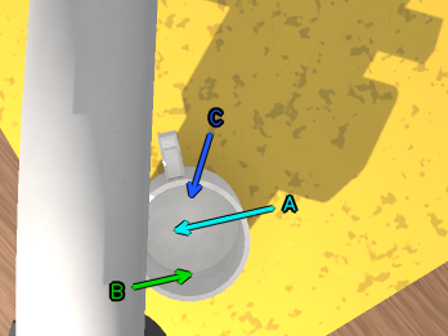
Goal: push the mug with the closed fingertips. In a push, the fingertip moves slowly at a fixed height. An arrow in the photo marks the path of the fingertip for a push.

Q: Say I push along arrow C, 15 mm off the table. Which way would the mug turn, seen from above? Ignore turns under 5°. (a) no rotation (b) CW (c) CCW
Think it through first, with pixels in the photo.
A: The push goes from [210, 135] to [191, 195].
In the photo, it goes mostly down.
The center of mass is at [186, 220].
The push's line passes through the center of mass.
Pushing down, through the center of mass, slides it with almost no turn.
Answer: a
